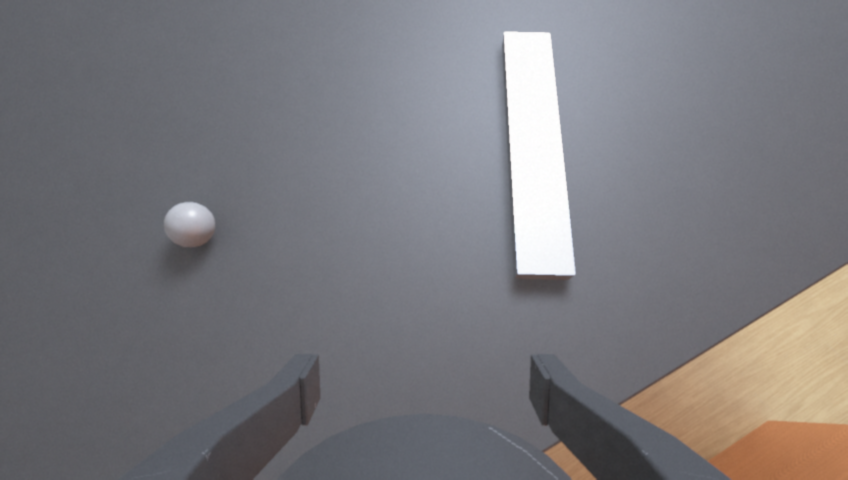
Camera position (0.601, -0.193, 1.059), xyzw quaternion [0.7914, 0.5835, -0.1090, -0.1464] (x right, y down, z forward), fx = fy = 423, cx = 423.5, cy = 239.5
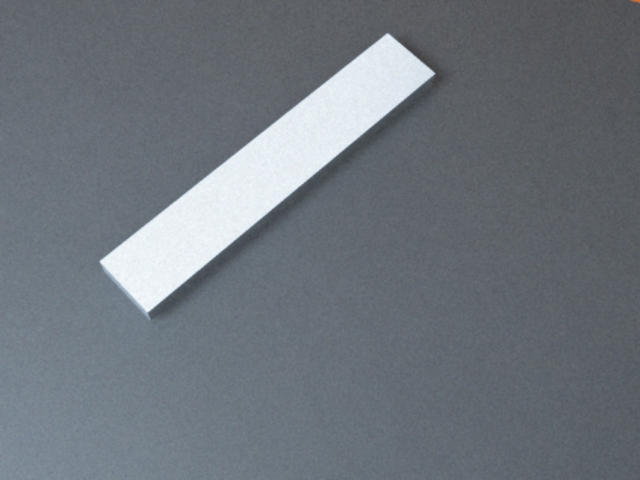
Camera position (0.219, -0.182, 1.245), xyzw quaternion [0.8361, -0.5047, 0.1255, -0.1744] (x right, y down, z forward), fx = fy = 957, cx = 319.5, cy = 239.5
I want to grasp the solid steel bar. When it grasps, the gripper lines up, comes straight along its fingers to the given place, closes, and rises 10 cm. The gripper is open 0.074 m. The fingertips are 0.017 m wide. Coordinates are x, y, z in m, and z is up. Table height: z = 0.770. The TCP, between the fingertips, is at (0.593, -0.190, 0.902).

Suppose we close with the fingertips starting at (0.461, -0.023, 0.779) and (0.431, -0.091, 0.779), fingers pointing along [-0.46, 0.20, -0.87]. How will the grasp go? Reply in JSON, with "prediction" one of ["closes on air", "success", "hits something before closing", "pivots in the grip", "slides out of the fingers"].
{"prediction": "success"}
